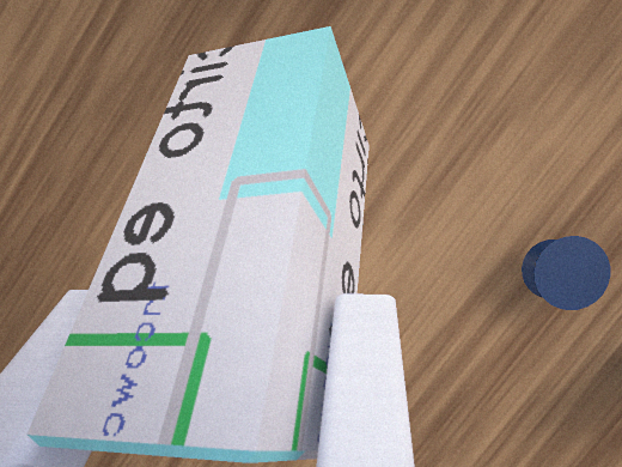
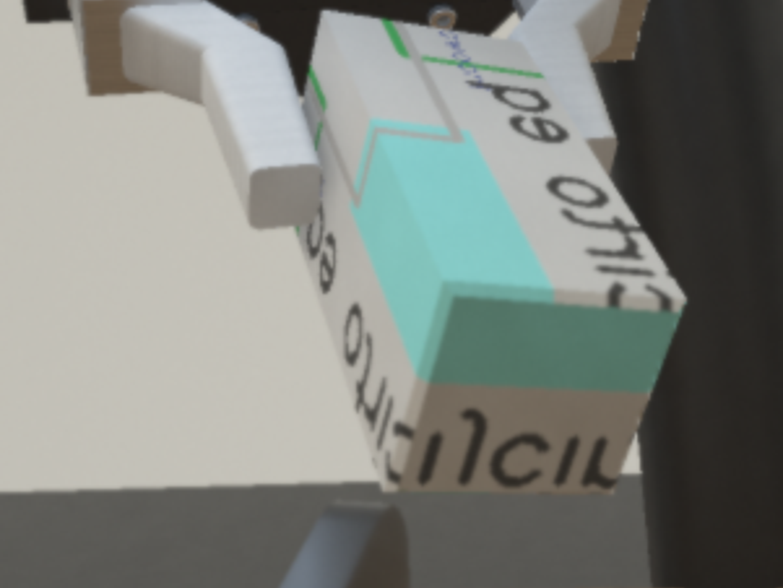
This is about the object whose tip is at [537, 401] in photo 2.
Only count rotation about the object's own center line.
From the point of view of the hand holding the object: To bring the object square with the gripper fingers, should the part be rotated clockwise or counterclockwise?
clockwise
